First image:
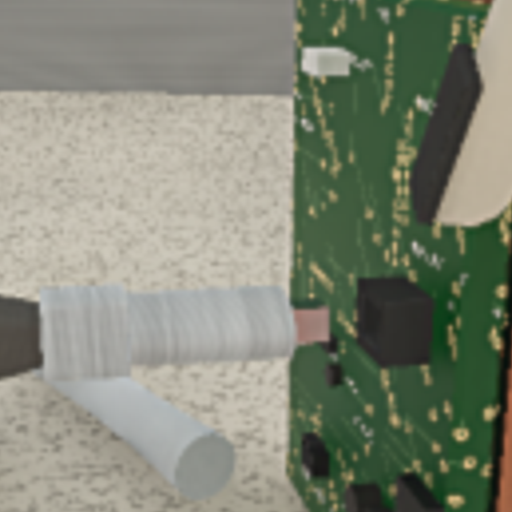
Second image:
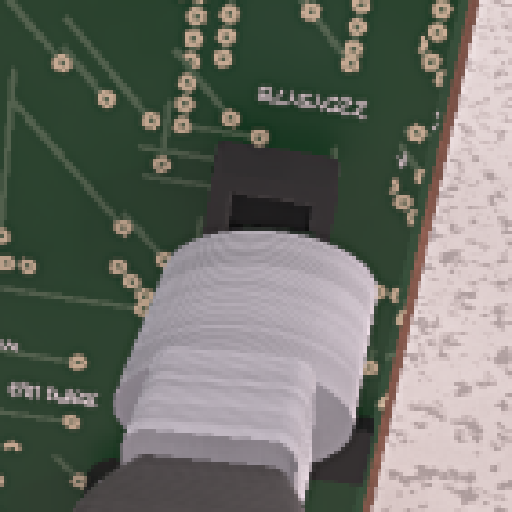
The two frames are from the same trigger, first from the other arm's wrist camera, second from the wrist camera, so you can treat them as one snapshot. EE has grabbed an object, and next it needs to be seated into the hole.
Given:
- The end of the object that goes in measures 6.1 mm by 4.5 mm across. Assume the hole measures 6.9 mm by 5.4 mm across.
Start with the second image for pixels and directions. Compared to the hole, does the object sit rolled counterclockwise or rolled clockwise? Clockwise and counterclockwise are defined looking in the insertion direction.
Counterclockwise

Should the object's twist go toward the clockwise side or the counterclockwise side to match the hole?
clockwise

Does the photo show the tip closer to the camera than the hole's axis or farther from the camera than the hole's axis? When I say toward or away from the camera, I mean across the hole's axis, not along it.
Closer
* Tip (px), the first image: [323, 319]
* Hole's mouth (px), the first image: [369, 322]
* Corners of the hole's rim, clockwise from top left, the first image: [361, 295], [379, 312], [377, 350], [359, 332]
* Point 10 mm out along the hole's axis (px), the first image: [297, 328]
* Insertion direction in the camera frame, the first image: [0.99, -0.08, 0.13]
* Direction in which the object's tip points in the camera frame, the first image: [1.00, -0.05, 0.05]
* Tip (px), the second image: [279, 251]
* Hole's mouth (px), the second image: [268, 228]
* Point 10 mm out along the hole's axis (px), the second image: [262, 282]
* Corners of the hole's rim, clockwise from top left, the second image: [232, 195], [312, 207], [302, 261], [224, 249]
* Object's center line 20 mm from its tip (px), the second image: [245, 370]
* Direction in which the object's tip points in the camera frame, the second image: [0.09, -0.50, 0.86]
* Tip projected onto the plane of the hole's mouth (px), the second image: [282, 215]
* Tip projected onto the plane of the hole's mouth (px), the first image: [372, 315]
